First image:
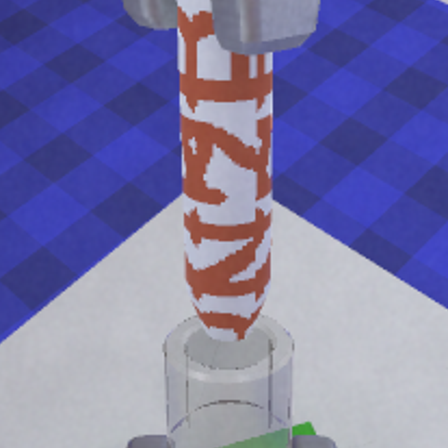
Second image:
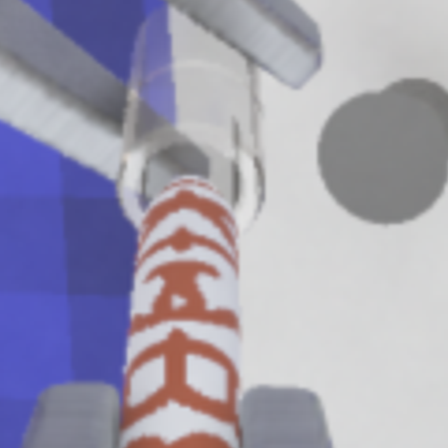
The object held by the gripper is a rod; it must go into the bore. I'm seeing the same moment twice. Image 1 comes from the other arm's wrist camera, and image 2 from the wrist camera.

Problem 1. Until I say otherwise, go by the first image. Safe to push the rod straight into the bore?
Yes. It's lined up and straight, so slide it straight in.
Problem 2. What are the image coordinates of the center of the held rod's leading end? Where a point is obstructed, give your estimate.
(228, 328)
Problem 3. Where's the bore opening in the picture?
(228, 340)
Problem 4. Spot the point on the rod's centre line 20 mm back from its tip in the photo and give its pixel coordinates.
(226, 102)
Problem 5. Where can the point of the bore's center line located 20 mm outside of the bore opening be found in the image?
(226, 117)
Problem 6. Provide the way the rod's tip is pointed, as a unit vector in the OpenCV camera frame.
[0.00, 0.93, 0.36]
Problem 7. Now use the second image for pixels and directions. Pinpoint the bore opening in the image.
(191, 190)
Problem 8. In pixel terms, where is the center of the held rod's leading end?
(190, 199)
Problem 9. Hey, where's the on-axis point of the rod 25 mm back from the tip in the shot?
(180, 429)
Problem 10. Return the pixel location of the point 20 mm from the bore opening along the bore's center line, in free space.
(183, 361)
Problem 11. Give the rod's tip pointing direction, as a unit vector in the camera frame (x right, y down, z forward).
[0.01, -0.37, 0.93]
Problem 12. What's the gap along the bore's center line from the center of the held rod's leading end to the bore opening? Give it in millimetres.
1.2 mm
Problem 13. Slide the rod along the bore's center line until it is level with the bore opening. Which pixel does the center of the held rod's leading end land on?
(191, 190)
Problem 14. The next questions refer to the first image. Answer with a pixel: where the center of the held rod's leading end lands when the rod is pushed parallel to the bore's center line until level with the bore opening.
(228, 340)
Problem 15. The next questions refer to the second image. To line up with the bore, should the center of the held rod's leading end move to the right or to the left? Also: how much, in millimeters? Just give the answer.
0.0 mm
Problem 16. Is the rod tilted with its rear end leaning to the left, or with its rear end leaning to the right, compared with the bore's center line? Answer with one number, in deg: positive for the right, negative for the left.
0
